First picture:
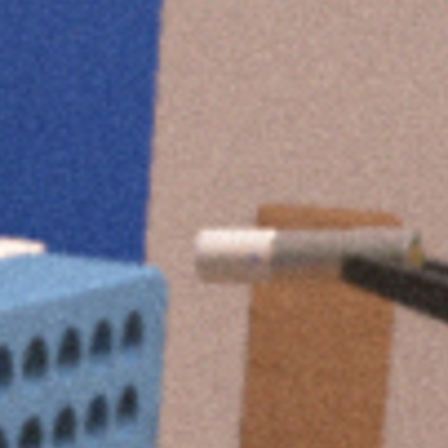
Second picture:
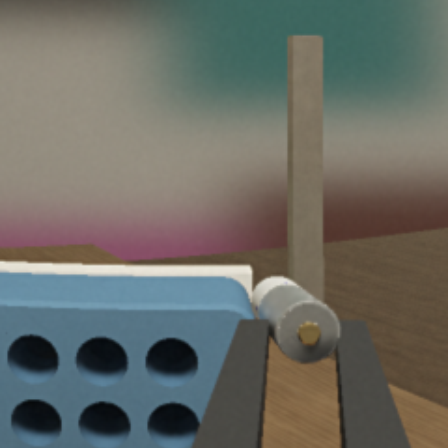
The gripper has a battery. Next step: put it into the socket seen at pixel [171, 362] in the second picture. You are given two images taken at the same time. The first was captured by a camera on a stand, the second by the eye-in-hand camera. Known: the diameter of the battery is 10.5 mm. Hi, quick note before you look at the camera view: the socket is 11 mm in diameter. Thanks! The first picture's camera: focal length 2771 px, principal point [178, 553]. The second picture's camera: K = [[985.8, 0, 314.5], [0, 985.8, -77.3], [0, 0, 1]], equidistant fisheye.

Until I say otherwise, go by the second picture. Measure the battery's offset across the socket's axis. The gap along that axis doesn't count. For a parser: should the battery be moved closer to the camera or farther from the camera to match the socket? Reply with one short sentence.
It should be moved farther from the camera.
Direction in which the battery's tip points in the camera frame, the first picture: [-0.93, -0.03, 0.36]
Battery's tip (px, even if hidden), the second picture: [276, 301]
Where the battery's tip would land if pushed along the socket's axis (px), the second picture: [274, 296]
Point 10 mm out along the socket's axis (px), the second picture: [171, 377]
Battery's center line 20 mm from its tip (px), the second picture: [289, 314]
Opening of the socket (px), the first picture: [132, 338]
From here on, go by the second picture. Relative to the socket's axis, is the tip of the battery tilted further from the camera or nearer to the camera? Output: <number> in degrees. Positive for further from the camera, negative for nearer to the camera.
7
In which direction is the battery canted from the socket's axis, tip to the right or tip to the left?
Left
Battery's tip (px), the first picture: [202, 257]
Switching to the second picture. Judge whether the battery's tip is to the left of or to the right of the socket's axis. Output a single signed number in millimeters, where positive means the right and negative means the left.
23
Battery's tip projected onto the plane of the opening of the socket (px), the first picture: [180, 255]
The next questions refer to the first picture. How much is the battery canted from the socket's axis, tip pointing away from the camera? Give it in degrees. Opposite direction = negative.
-1
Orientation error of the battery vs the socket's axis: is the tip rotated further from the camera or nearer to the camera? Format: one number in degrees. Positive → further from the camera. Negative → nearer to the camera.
-1
